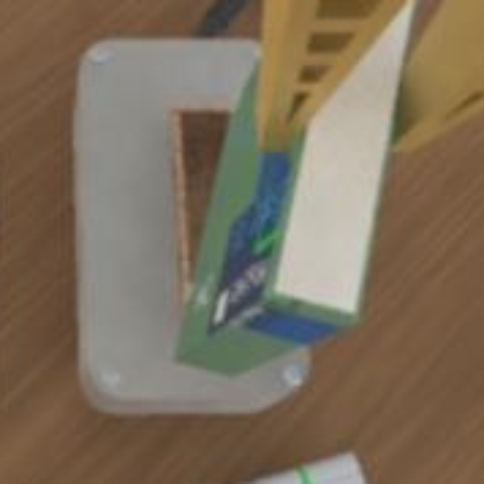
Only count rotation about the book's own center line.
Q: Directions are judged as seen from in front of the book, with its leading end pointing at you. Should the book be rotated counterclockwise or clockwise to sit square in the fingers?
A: clockwise

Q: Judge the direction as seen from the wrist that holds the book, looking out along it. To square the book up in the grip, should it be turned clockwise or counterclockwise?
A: counterclockwise
